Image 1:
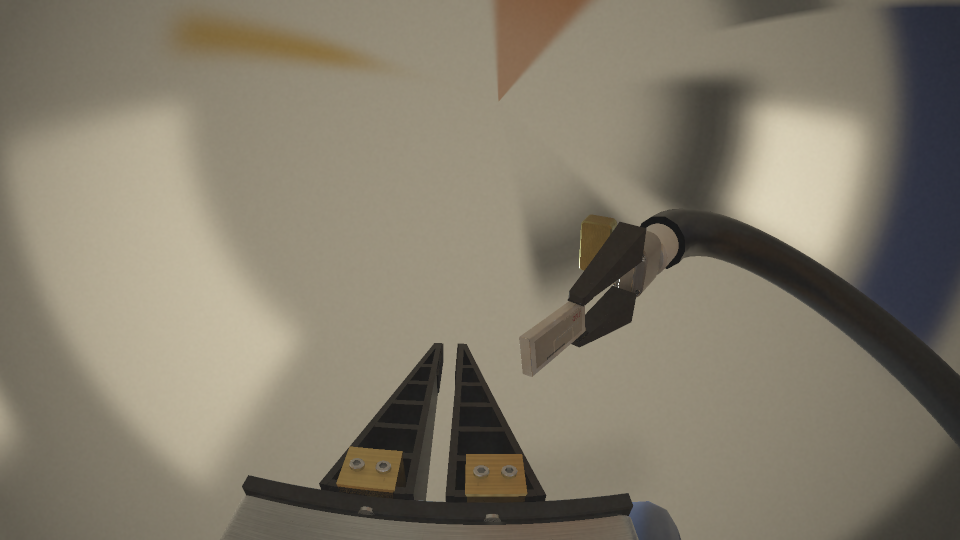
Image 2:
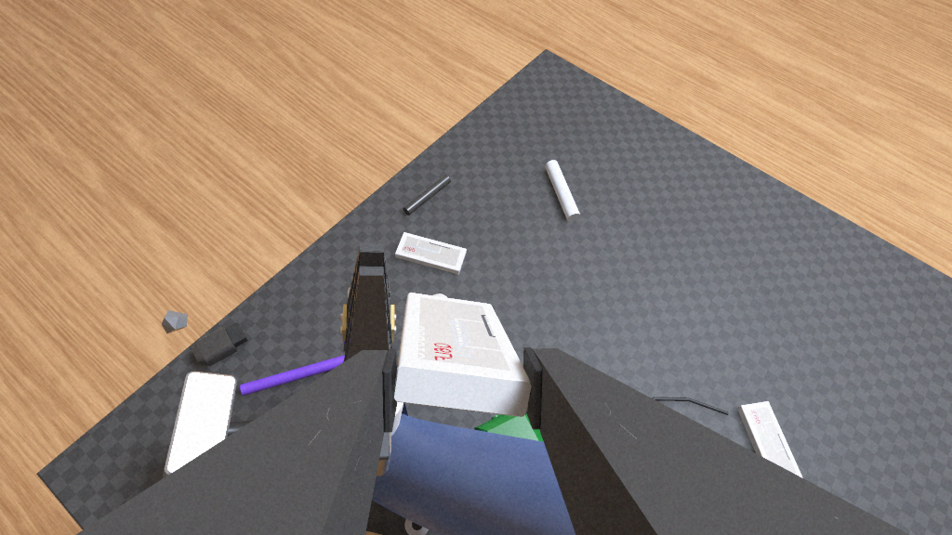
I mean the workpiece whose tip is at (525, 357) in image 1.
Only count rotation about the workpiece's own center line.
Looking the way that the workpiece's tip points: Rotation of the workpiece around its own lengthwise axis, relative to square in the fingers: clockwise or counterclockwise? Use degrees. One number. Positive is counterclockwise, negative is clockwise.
-9
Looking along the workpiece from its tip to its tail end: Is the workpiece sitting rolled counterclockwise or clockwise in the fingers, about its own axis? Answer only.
counterclockwise
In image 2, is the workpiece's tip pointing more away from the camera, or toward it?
away
